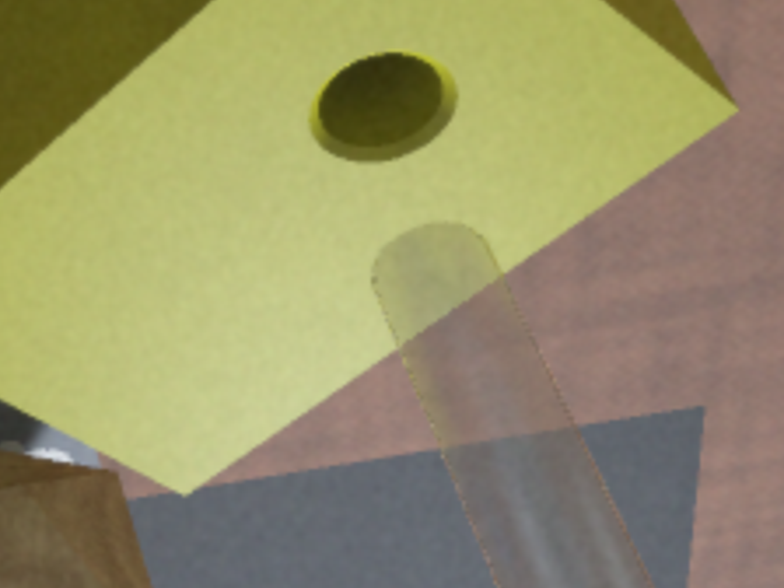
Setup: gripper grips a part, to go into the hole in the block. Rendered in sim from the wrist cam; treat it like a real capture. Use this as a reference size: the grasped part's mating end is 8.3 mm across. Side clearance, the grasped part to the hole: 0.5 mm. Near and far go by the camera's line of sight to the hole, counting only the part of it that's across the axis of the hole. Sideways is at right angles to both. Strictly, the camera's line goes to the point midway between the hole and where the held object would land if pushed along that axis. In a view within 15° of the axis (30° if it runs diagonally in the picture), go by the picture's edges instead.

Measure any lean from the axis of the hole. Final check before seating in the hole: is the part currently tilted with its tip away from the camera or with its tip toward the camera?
It is tilted with its tip 8° toward the camera.
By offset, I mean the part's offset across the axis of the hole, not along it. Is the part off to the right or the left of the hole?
It's off to the left.
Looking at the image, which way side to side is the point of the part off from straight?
Left
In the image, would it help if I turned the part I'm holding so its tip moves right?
Yes
